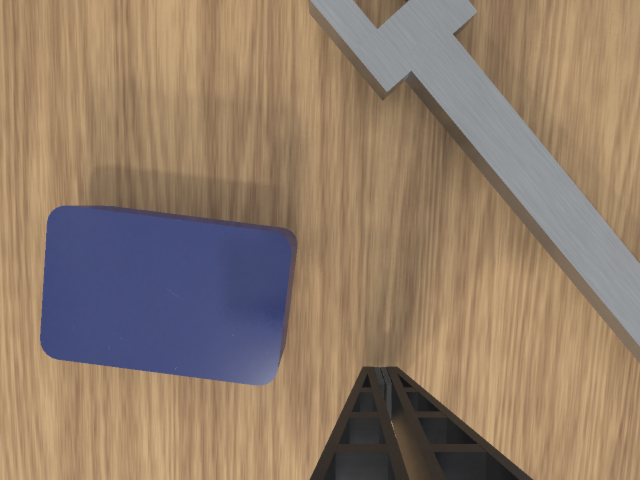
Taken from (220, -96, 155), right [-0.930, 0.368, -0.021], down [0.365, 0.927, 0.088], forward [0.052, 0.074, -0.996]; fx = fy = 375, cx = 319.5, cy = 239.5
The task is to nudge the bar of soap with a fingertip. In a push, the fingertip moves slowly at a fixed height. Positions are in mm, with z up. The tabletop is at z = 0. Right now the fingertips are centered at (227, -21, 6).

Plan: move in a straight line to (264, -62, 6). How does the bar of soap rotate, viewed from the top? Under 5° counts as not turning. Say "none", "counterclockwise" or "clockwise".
none

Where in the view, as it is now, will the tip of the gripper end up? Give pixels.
(257, 324)

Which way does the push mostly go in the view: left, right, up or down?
left

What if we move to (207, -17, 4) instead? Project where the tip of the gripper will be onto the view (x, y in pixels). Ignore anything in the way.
(425, 372)
